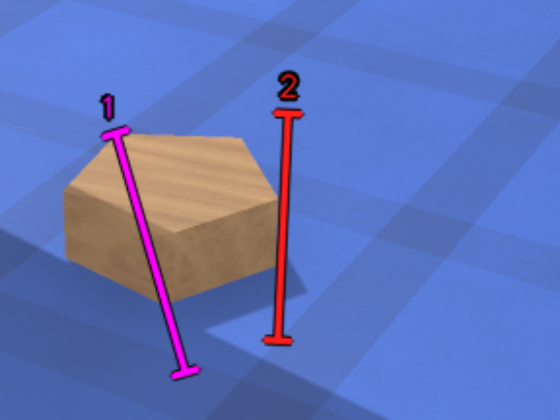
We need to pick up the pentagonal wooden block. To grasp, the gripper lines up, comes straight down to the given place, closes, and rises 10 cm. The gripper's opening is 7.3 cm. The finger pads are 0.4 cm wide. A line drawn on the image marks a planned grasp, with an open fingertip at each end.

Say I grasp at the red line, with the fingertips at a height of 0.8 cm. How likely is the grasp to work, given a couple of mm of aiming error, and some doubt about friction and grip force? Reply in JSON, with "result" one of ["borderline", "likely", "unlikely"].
{"result": "unlikely"}
